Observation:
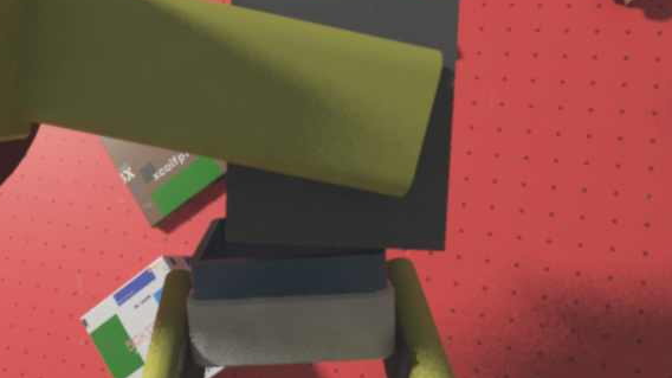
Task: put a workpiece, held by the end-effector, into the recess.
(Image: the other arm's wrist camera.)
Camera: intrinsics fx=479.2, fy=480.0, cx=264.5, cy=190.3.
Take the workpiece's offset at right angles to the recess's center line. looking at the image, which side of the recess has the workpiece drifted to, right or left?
right
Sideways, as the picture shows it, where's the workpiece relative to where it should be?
Too far right
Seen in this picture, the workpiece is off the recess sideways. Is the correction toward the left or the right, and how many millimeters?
Toward the left, 9.8 mm
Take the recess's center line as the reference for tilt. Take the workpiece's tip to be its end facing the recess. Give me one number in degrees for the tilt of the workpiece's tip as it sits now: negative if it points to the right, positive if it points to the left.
+5°
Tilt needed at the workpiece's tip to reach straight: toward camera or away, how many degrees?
Away, 6°
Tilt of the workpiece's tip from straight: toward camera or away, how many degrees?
Toward, 6°
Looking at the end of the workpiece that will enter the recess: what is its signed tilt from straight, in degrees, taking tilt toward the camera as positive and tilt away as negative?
6°
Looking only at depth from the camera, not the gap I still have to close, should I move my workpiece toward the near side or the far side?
Toward the far side.
